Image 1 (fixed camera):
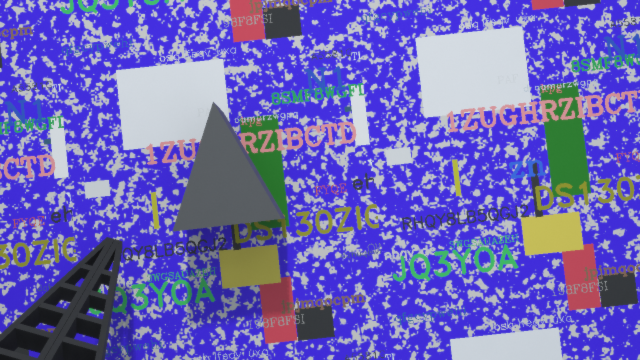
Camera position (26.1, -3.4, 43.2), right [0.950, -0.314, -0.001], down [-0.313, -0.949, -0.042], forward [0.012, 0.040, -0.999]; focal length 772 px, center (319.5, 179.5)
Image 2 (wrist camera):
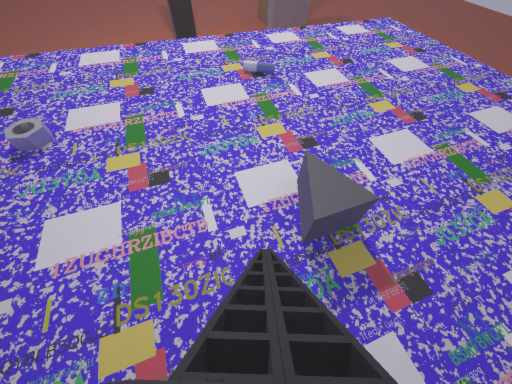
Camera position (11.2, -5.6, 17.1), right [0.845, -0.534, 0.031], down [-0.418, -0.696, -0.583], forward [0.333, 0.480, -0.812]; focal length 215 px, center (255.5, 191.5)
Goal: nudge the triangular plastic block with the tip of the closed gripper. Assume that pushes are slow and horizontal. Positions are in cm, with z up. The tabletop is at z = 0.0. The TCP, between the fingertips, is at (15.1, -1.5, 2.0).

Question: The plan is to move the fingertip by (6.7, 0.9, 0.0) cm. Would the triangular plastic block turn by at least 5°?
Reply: Yes

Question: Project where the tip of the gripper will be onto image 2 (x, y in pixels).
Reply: (325, 202)

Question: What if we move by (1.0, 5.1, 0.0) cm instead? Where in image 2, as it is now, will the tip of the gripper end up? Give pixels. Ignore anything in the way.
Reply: (242, 196)

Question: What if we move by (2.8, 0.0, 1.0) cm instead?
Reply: (298, 227)

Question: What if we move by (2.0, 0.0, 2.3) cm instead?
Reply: (293, 224)

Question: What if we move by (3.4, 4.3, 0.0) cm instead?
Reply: (271, 190)

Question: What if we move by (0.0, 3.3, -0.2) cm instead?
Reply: (242, 218)

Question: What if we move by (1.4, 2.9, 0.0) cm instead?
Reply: (260, 213)

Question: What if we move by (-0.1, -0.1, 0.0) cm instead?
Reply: (264, 253)
